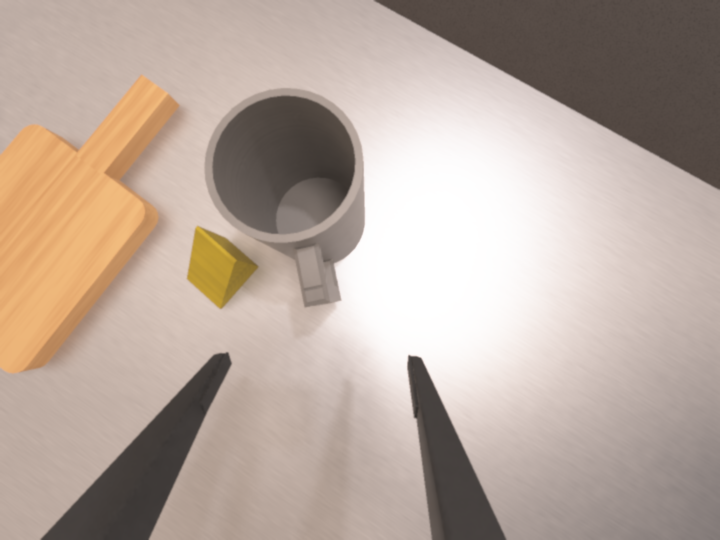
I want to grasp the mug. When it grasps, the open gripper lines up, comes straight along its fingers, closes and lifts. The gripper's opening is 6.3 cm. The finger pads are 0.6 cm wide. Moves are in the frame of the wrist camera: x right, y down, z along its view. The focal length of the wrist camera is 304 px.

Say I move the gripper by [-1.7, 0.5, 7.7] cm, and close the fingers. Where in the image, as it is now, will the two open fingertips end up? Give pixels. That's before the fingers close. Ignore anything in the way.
[256, 329] and [359, 331]

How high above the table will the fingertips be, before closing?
3.4 cm

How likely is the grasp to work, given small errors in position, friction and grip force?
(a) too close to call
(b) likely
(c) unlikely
c

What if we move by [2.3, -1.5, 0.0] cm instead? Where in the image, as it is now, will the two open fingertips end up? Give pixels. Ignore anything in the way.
[295, 315] and [473, 317]

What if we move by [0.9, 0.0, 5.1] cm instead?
[288, 329] and [408, 331]
